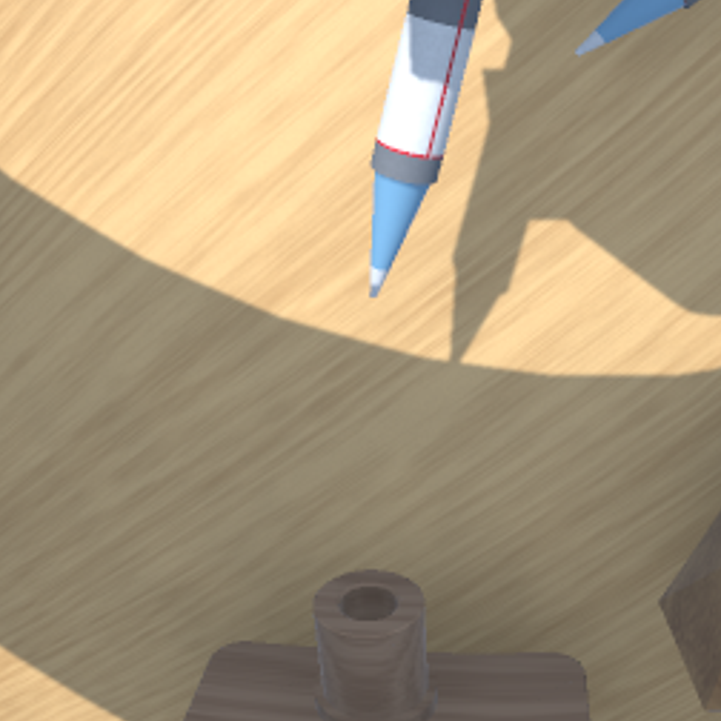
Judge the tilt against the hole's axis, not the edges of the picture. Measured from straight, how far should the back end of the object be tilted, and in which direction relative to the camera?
4°, away from the camera
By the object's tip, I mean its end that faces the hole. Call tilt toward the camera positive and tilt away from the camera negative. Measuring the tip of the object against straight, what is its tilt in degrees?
-4°
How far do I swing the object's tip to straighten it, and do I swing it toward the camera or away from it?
4°, toward the camera
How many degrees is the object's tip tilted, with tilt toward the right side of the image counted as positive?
-16°
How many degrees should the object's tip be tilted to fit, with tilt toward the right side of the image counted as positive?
16°
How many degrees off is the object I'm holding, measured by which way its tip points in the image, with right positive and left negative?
-16°
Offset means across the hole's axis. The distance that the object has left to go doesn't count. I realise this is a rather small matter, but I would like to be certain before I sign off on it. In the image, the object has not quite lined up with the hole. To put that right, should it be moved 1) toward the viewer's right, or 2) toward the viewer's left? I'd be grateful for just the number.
2
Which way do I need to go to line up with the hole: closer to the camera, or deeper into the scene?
Deeper into the scene.
